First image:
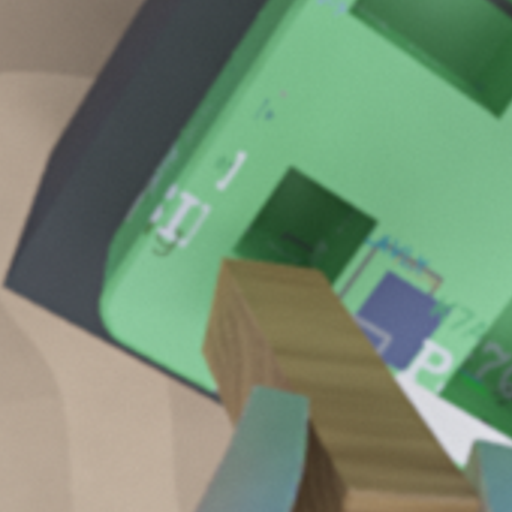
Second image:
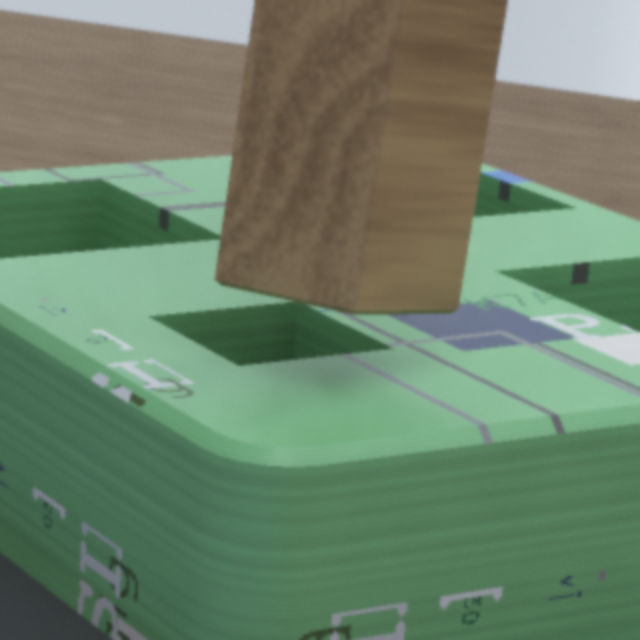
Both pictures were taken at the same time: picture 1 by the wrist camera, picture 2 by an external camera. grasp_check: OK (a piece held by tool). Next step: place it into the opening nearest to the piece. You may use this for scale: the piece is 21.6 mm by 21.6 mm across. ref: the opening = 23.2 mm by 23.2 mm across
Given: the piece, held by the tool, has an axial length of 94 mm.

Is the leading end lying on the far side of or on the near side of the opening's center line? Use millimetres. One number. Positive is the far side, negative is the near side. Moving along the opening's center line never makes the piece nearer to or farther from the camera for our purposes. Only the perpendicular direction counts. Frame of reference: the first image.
+11.3
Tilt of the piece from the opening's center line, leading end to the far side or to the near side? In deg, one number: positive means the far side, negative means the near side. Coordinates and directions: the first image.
-2
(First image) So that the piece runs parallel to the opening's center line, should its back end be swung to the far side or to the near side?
near side
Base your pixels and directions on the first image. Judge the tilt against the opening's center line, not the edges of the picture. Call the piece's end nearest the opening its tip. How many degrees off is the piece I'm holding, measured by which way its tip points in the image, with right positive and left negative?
-10°
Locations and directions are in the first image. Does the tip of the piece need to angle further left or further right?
Further right
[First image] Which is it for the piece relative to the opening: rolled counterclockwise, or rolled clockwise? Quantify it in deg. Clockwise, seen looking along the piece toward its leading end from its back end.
20 deg counterclockwise
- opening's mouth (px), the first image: [305, 236]
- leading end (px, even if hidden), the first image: [260, 309]
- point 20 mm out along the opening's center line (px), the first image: [313, 271]
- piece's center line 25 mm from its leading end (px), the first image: [288, 360]
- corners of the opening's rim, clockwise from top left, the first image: [290, 164], [380, 221], [319, 305], [230, 251]
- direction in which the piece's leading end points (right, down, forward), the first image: [-0.32, -0.43, 0.85]
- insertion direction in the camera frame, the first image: [-0.15, -0.44, 0.89]
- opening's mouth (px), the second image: [269, 332]
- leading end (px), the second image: [335, 299]
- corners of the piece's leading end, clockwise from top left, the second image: [220, 285], [318, 285], [450, 313], [355, 315]
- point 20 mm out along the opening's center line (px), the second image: [281, 181]
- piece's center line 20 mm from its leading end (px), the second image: [360, 137]
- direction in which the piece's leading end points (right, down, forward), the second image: [-0.13, 0.97, 0.19]
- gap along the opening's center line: 9.0 mm
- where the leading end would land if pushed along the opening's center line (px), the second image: [330, 369]
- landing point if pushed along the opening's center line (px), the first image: [258, 293]
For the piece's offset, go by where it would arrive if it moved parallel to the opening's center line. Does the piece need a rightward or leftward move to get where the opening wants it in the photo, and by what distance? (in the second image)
Leftward, 8.0 mm
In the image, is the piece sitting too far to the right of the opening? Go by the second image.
Yes
